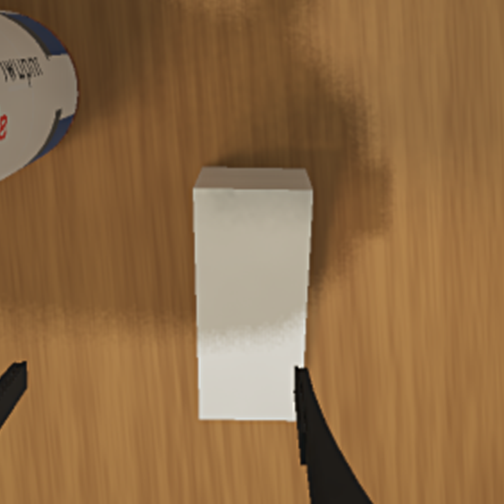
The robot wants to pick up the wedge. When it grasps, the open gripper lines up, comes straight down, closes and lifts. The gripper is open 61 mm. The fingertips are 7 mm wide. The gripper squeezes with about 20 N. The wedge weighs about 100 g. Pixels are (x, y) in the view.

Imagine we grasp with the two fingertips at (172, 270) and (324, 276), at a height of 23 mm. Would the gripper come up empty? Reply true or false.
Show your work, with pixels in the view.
Way in: clear.
The fingers overlap it by 8 mm from their tips.
Width at the pads: 43 mm
Once gripped, the pads press on it head-on.
Weight: about 100 g
Center of mass: (252, 268), 2 mm horizontally from the middle of where it's gripped
The pads can hold that.
Answer: false
